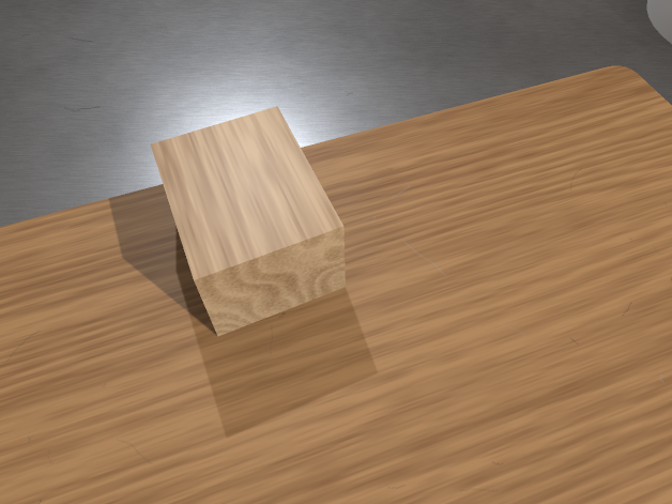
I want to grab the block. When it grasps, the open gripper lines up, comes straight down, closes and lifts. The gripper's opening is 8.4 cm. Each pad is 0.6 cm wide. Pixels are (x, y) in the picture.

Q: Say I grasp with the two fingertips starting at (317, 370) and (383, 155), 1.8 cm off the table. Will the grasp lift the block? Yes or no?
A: No
